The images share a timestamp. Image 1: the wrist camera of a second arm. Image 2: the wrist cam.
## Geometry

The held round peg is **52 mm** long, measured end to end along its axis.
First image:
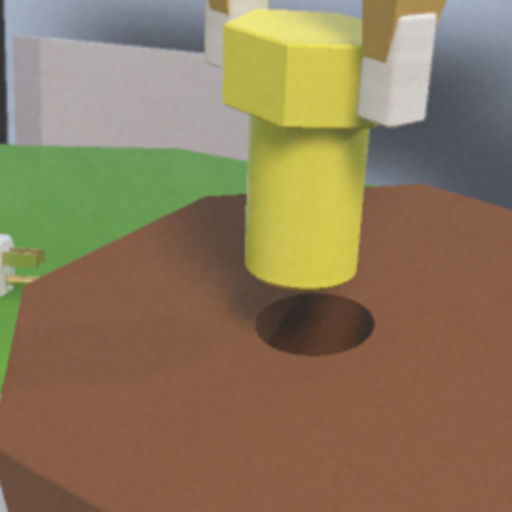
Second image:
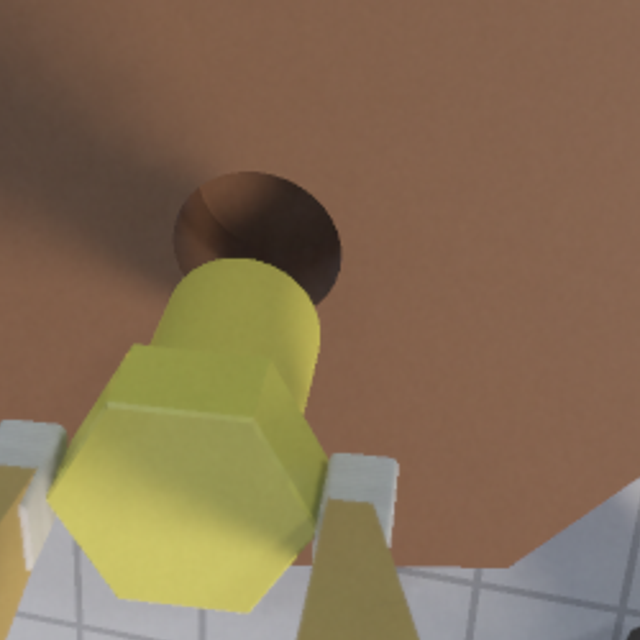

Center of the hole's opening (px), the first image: [314, 323]
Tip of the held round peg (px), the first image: [300, 270]
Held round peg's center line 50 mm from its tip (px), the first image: [314, 34]
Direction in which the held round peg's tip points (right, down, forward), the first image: [-0.10, 0.85, 0.52]
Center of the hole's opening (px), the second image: [257, 250]
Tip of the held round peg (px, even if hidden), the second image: [244, 326]
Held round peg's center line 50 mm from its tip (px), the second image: [183, 509]
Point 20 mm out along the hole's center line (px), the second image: [237, 319]
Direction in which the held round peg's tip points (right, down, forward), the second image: [0.11, -0.63, 0.77]
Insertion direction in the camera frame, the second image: [0.11, -0.72, 0.69]
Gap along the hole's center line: 16 mm
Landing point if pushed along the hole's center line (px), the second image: [258, 272]
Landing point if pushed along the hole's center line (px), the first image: [302, 330]
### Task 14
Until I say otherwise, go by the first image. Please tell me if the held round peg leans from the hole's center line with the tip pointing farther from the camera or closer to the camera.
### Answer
Closer
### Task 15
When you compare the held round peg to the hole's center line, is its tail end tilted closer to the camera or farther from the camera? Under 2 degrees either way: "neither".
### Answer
Farther
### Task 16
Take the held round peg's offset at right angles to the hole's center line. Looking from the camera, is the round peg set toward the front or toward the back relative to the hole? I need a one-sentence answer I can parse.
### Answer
It is set toward the front.
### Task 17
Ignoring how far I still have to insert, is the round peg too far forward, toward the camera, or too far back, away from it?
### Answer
It's too far forward.
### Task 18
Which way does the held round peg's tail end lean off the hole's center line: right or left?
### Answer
Right
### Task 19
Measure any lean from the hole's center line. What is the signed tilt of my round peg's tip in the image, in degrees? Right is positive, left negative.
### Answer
-5°
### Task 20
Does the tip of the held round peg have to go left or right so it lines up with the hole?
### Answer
Right
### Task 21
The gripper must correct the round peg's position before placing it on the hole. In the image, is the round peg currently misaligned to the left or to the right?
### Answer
To the left
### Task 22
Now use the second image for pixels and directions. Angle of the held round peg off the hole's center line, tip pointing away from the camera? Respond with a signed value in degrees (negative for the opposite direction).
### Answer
7
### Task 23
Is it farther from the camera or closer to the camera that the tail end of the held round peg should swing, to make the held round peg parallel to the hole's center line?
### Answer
Farther
